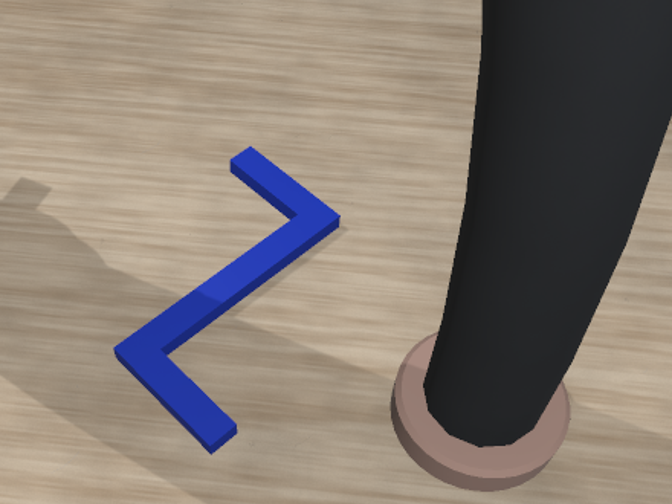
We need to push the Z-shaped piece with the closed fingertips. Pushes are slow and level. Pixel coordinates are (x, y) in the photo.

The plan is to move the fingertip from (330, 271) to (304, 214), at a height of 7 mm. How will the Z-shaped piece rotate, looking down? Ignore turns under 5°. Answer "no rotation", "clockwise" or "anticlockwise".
anticlockwise
